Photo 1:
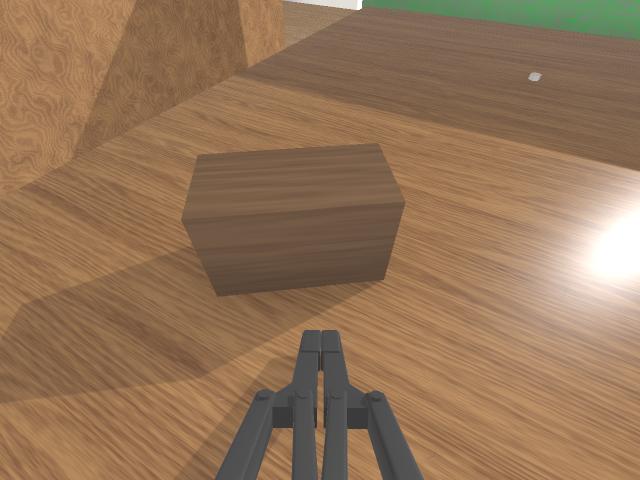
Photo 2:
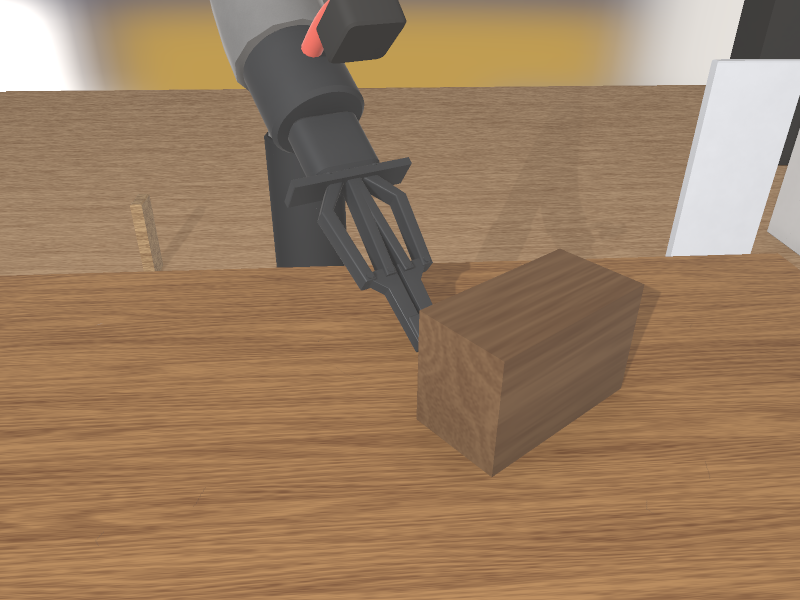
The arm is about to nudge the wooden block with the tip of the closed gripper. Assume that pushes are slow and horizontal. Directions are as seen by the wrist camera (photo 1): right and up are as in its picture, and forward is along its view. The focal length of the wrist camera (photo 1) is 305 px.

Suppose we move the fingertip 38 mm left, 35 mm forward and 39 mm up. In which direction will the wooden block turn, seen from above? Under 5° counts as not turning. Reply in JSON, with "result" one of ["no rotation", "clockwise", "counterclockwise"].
{"result": "clockwise"}
